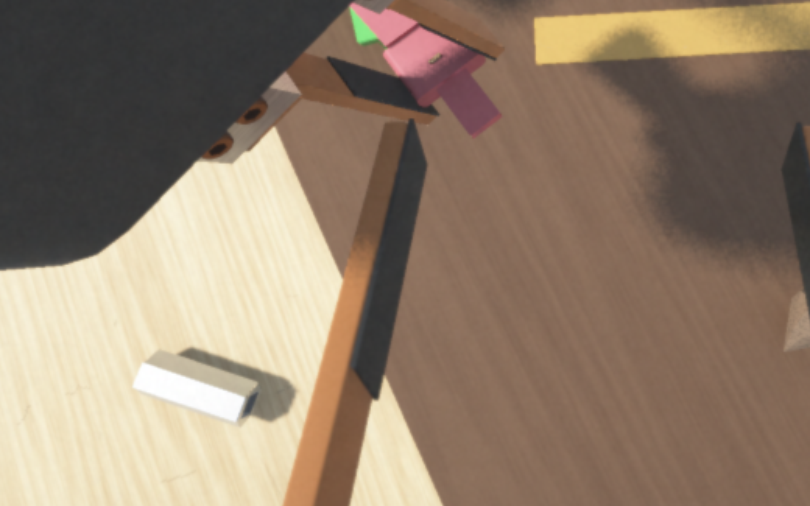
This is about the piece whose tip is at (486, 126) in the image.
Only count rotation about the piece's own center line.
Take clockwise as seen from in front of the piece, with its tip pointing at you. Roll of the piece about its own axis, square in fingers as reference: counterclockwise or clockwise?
clockwise
